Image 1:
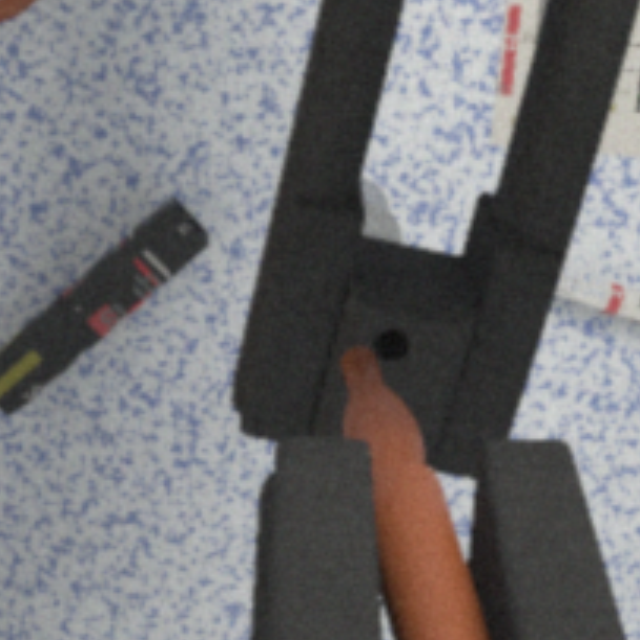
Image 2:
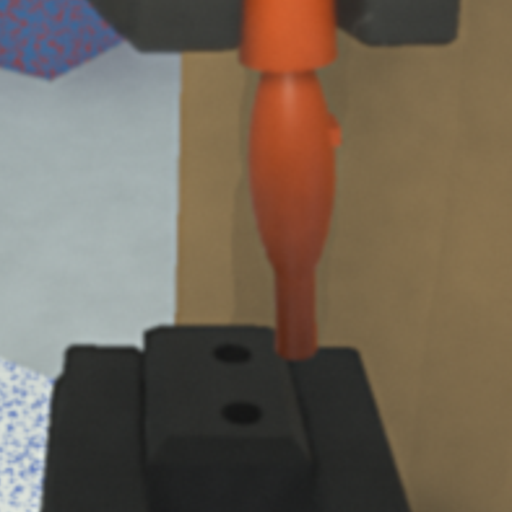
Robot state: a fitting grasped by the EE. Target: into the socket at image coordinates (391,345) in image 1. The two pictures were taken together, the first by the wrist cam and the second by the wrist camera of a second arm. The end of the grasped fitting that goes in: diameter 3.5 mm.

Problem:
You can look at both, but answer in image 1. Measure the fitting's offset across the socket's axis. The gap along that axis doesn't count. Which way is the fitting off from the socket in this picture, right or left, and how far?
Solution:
Left, 4 mm
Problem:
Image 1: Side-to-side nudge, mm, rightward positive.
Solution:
4 mm
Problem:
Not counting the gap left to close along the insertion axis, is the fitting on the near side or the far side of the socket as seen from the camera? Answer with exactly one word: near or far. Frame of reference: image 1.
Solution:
near
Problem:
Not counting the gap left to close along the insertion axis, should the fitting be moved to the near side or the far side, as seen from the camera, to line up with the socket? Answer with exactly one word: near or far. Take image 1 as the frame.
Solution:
far
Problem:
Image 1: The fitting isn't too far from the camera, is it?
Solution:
No, it isn't.
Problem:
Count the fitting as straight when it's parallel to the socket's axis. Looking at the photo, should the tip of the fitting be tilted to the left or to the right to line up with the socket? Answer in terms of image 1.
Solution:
To the right.
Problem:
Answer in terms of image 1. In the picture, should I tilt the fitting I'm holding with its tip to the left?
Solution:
No
